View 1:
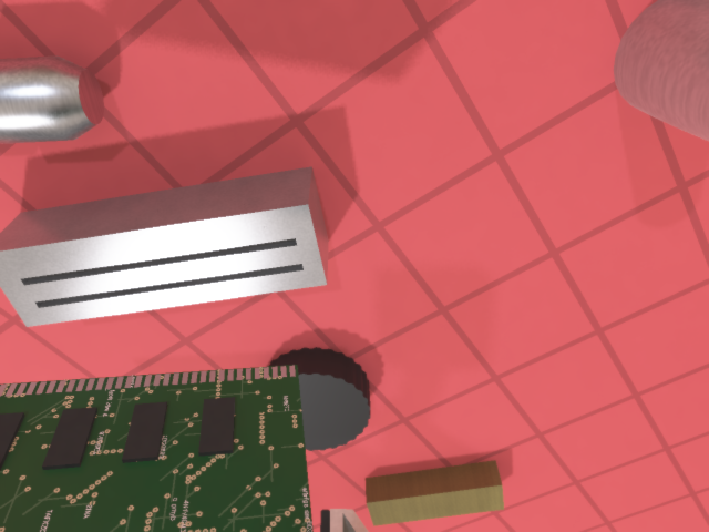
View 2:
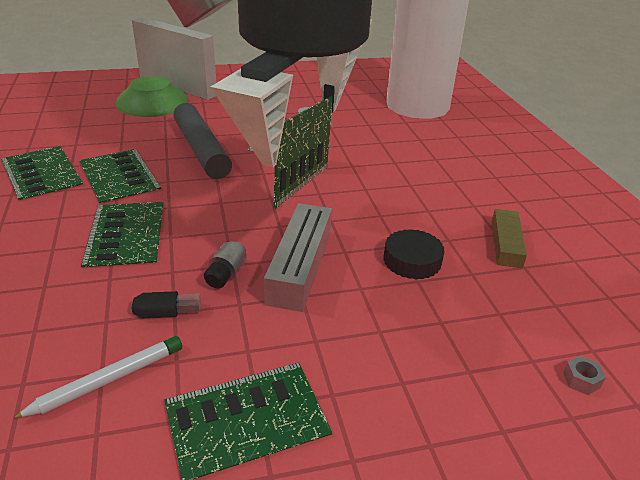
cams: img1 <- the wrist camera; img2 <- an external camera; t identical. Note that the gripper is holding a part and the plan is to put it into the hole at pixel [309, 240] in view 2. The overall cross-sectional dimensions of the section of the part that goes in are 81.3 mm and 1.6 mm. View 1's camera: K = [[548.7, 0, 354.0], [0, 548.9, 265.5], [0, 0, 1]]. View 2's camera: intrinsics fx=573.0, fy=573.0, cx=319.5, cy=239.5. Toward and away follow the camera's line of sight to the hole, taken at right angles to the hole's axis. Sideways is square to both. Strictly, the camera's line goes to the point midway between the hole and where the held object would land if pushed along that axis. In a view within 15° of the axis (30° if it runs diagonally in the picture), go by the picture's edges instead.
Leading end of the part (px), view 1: (115, 378)
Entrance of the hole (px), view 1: (167, 286)
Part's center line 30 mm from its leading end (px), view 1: (80, 497)
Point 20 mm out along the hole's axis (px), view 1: (147, 331)
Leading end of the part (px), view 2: (302, 186)
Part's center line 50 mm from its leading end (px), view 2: (306, 114)
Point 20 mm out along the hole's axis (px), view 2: (310, 218)
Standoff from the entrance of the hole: 43.5 mm
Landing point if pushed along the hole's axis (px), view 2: (301, 237)
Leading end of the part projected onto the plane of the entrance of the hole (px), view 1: (166, 267)
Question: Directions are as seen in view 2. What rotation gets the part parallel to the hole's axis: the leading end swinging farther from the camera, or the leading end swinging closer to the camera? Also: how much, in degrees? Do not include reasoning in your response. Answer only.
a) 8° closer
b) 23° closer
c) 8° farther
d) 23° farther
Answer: c
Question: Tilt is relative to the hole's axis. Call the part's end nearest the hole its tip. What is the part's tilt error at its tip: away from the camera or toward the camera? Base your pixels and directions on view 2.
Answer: The tip is off by 8° toward the camera.
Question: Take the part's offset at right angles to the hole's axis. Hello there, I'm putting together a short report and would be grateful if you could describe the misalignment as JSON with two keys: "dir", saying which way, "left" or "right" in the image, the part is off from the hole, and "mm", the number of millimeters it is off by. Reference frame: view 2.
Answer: {"dir": "left", "mm": 5.8}
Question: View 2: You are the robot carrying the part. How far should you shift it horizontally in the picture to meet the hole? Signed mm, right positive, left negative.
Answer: +5.8 mm
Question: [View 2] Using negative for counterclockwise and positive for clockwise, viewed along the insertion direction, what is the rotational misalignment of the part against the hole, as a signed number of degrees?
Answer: +12°
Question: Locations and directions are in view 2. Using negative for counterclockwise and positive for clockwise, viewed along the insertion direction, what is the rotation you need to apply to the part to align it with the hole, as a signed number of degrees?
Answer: -12°
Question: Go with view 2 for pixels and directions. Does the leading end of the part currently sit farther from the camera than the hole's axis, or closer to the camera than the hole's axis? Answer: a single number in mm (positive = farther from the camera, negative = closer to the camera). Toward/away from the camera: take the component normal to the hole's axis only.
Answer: +3.5
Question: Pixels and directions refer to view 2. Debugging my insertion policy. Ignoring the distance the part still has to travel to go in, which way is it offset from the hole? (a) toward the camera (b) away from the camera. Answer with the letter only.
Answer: b
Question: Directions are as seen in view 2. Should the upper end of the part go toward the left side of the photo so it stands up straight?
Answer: Yes
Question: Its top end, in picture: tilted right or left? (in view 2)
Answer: right
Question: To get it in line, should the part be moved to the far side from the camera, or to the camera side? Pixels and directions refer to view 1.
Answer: To the far side from the camera, 6.4 mm.
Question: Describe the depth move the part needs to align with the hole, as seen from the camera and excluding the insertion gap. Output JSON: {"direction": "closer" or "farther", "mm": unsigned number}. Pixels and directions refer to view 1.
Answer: {"direction": "farther", "mm": 6.4}
